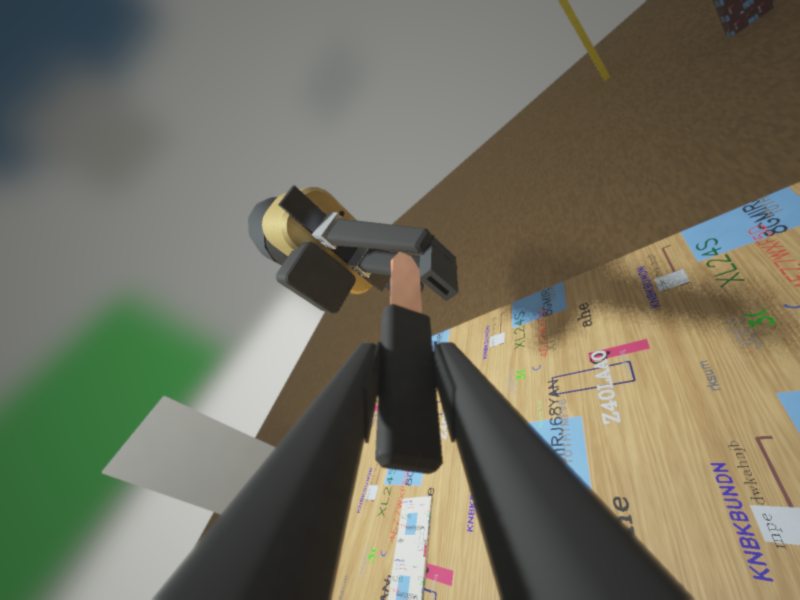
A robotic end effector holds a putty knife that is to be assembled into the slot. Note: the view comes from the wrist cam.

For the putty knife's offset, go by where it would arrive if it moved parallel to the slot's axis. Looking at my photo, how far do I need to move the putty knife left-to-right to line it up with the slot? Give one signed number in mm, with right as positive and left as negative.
+18.4 mm
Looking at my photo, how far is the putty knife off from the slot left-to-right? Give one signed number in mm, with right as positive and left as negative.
-18.4 mm
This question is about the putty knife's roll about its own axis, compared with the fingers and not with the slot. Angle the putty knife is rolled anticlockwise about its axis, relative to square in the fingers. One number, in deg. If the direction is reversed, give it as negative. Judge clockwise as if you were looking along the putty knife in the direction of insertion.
-28
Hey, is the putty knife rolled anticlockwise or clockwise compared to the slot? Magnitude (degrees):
15° anticlockwise
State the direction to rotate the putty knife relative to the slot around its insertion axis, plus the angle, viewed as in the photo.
clockwise, 15°
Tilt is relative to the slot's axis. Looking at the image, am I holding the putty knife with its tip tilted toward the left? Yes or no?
Yes
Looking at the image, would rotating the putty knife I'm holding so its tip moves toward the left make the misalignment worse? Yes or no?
Yes
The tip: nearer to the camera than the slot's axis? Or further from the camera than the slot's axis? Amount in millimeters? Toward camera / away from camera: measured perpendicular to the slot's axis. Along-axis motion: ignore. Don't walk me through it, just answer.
19.3 mm nearer
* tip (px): (405, 254)
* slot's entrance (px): (438, 285)
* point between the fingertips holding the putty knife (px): (407, 359)
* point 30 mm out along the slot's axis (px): (438, 326)
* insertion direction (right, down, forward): [0.10, -0.66, 0.74]
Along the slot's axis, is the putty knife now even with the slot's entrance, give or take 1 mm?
yes
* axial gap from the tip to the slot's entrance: 0.9 mm
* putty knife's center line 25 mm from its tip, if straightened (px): (400, 286)
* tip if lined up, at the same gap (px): (438, 287)
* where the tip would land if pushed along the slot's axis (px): (405, 253)
